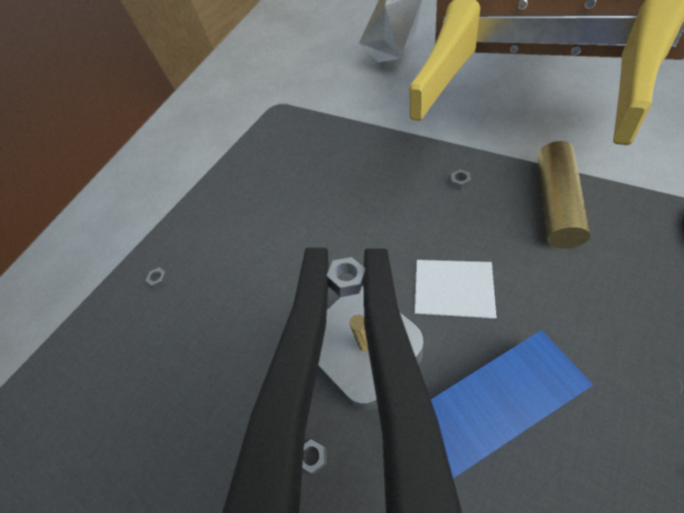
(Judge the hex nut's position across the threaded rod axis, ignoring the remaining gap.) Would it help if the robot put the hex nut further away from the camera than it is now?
No
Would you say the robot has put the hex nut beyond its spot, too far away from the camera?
Yes
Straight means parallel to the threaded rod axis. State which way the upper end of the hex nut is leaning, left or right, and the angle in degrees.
Right, 11.4 degrees
